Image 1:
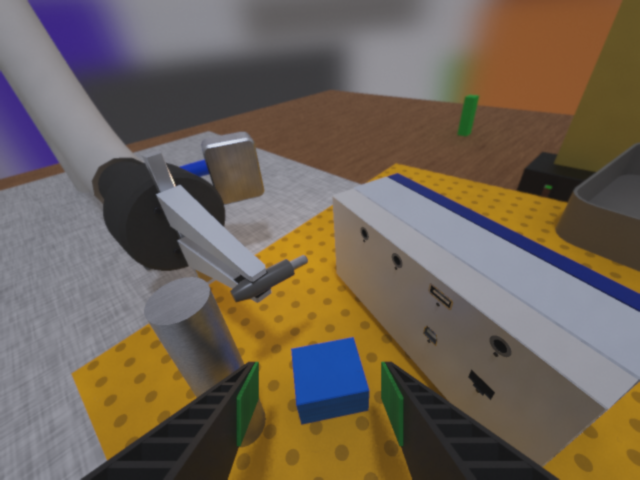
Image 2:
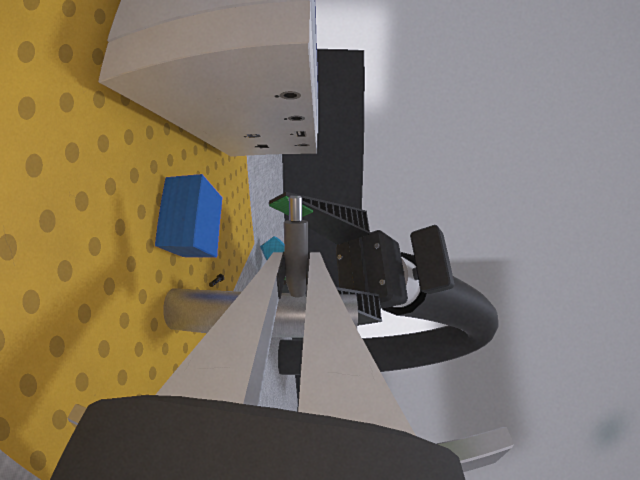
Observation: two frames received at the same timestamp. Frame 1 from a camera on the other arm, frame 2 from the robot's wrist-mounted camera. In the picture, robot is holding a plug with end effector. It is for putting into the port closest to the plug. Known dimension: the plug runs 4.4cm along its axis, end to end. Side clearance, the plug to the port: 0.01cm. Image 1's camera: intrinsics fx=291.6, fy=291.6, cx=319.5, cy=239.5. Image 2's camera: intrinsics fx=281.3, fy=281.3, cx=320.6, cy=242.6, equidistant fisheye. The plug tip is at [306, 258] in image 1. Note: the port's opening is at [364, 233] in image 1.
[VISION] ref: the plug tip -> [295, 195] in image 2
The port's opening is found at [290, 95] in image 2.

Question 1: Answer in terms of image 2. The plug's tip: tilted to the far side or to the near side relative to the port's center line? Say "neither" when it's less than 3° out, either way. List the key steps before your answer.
If it were straight, the plug would be seen about 87° from end-on
It's seen about 95° from end-on
Its back end leans 95 - 87 = 8° to the far side, so its tip points to the near side
Answer: near side

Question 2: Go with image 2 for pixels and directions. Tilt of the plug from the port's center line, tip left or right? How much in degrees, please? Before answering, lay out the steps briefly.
Tip at [295, 195]
30 mm back along its center line: [296, 264]
If it were straight, that would be at [295, 267]
The difference has a component of 1.0 px right
At about 2.32 px/mm, that's 1.0 / 2.32 = 0.4 mm
Its back end leans asin(0.4 / 30) = 1° that way, so its tip points left
Answer: 1° left

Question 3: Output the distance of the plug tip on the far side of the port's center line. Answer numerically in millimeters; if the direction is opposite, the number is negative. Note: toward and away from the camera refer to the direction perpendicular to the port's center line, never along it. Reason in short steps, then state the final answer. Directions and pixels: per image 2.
Image 2: tip at [295, 195], port at [290, 95]
Image 1: tip at [306, 258], port at [364, 233]
Let g be the gap along the axis, d the offset away from image 2's camera, and s the offset to the right in image 2
s ≈ 2.6 mm
In image 2 it looks 40.8 mm out along the axis: 0.92 g + 0.4 d = 40.8
In image 1 it looks 1.1 mm across the axis (down is positive): 0.73 d - 0.68 s = 1.1
Solving: g = 42.6 mm, d = 3.9 mm
Answer: 3.9

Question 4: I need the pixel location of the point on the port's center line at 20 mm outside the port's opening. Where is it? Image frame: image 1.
[337, 244]

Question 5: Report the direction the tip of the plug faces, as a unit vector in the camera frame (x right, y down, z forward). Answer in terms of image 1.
[0.80, -0.40, 0.44]

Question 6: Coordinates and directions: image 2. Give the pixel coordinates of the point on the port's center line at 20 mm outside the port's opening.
[289, 139]

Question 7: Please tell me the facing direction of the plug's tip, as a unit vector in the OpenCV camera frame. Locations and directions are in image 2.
[0.00, -0.97, -0.25]

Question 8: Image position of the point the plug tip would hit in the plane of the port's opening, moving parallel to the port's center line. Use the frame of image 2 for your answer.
[296, 98]

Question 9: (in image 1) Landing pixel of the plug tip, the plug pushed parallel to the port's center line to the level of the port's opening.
[368, 233]

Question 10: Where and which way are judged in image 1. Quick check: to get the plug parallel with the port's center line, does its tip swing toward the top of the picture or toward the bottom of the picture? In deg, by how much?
5° down

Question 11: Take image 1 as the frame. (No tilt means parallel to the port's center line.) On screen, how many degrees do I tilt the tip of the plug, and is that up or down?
5°, down

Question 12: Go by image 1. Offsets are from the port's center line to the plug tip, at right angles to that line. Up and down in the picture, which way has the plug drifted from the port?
Down
